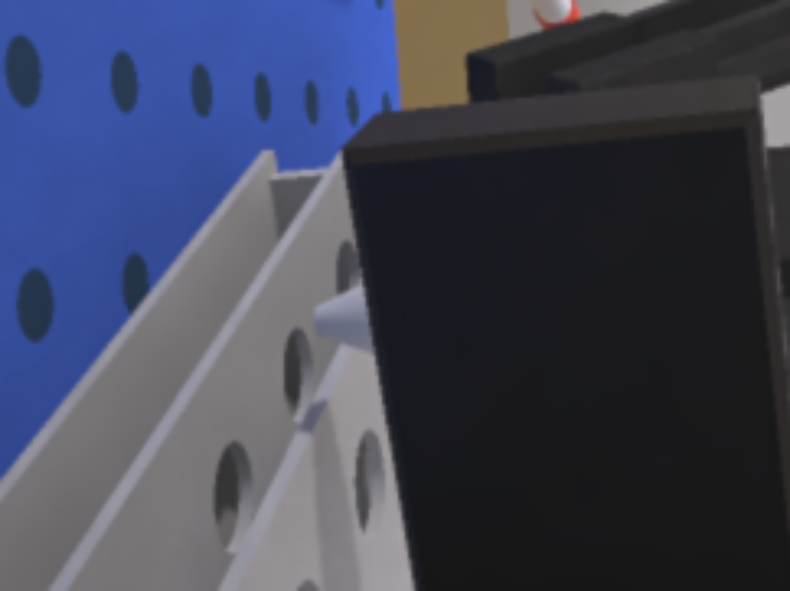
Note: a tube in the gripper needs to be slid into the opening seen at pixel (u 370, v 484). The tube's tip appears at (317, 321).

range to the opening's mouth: 20.7 cm
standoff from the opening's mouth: 1 mm
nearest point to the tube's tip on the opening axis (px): (378, 483)
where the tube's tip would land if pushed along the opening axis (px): (308, 321)
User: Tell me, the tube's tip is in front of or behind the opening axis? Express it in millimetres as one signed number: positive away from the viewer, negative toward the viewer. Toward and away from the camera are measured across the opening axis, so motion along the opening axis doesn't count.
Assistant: -23
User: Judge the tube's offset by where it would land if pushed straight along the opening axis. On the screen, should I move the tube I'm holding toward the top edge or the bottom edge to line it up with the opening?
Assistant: bottom
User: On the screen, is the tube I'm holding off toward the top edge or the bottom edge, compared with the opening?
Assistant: top
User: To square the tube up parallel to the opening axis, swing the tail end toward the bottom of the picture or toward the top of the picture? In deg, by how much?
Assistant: 1° up
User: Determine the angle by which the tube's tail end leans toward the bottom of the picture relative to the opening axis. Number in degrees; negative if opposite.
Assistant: 1
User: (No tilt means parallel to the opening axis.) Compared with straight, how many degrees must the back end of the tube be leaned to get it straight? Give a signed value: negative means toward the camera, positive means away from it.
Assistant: -4°
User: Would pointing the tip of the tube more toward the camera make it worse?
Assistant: Yes
